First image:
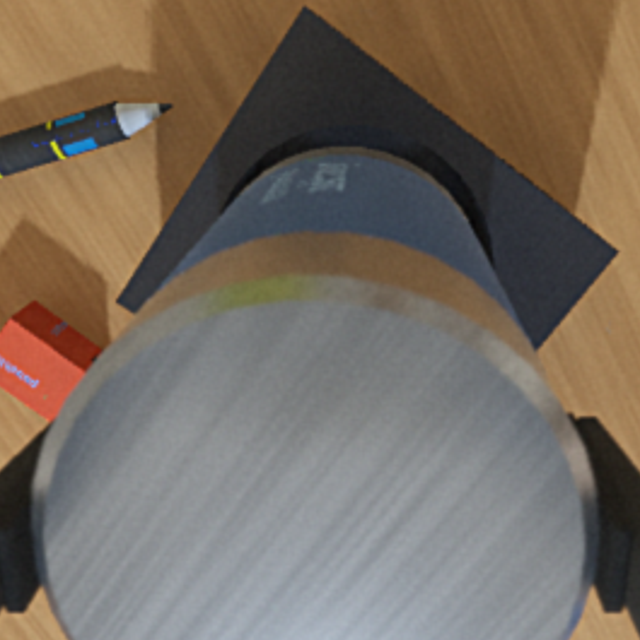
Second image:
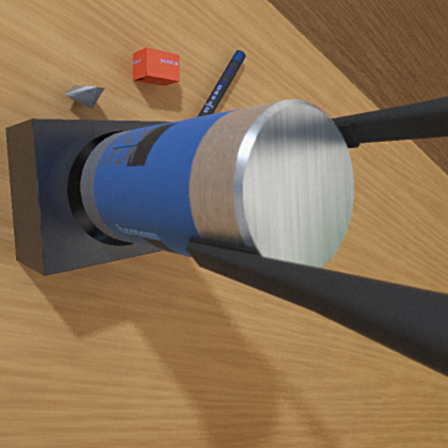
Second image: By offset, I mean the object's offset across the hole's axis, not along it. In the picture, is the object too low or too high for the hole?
It's too high in the picture.
